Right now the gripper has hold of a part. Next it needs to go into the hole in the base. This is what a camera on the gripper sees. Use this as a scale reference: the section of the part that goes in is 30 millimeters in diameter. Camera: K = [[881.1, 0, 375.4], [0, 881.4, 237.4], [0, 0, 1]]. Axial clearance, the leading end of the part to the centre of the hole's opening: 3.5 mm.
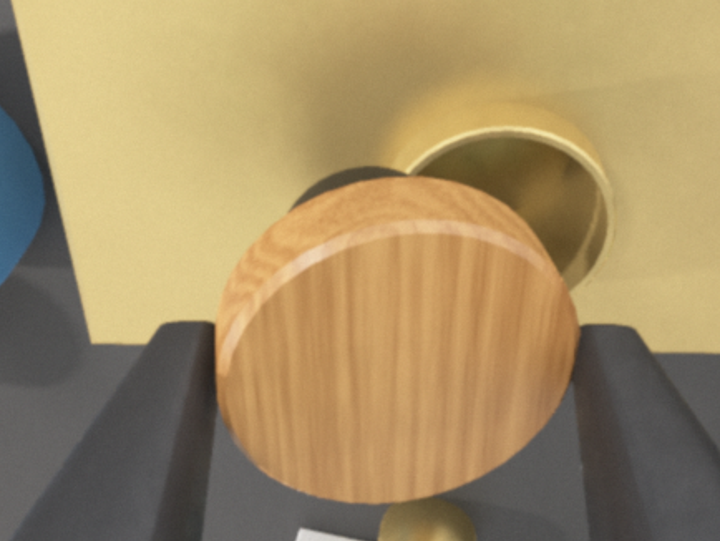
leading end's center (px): [364, 241]
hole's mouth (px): [499, 232]
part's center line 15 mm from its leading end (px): [382, 305]
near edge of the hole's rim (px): [498, 137]
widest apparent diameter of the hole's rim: 216 px
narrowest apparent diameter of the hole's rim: 178 px
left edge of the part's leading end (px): [280, 254]
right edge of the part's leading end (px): [446, 227]
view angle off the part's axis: 34°
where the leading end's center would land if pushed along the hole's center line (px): [364, 227]
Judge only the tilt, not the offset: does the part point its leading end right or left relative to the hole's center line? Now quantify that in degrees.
11° left
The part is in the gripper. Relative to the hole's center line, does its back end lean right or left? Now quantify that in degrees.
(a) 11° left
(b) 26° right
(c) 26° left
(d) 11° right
d
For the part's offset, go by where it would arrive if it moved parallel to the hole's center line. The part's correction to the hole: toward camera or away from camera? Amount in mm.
Away from camera, 2.2 mm.
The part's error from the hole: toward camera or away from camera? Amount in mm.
Toward camera, 2.2 mm.
